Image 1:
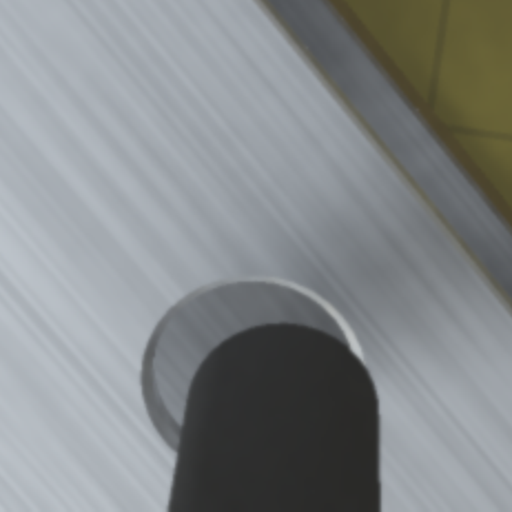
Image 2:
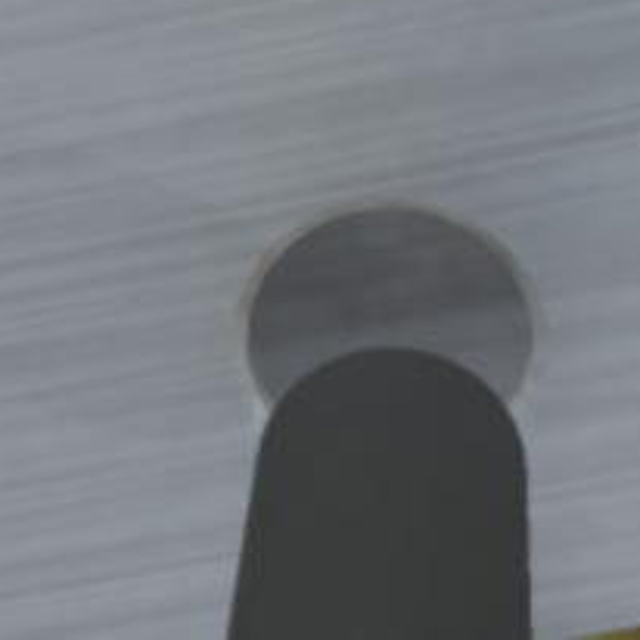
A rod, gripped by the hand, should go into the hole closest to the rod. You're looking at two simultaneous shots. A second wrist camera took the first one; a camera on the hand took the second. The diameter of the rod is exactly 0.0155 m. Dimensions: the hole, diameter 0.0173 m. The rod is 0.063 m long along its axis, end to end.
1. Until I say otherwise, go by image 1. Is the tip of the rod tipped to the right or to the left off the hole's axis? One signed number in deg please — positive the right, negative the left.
0
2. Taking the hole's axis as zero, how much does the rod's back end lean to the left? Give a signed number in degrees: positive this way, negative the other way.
0
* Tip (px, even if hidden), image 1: (283, 400)
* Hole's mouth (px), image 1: (253, 380)
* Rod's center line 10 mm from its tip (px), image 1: (278, 461)
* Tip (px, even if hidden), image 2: (392, 457)
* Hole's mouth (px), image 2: (389, 349)
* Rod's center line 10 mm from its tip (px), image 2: (386, 541)
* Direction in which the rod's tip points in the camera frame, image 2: [0.00, -0.24, 0.97]
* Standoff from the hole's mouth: 7.3 mm
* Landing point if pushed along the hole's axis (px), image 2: (396, 401)
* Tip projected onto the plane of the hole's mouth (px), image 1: (286, 360)
